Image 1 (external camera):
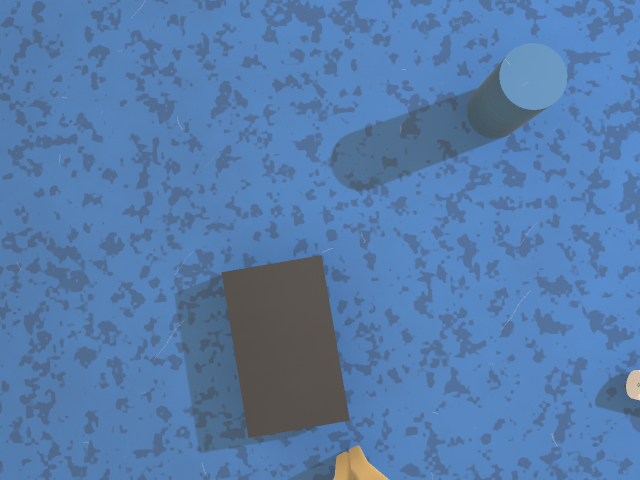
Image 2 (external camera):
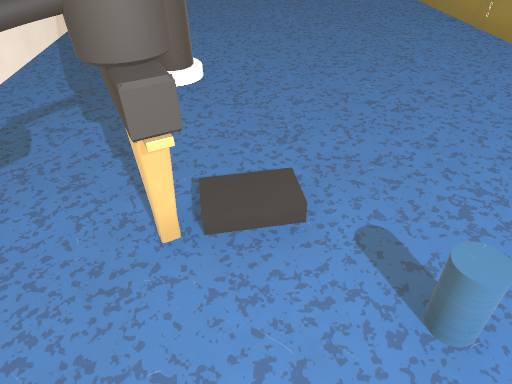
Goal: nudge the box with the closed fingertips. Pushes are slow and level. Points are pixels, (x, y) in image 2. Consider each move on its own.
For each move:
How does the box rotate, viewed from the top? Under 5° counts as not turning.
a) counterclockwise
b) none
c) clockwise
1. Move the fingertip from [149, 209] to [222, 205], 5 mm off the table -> b
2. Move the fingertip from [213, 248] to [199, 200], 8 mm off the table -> c
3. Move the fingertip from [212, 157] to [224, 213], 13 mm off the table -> a
